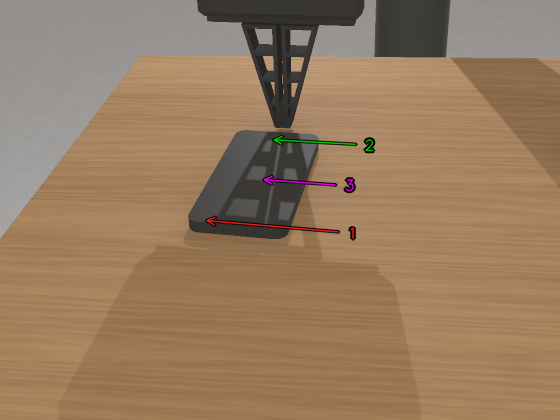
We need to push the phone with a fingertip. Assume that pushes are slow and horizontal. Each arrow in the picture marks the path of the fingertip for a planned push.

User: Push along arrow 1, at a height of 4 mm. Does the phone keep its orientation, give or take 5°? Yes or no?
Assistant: No
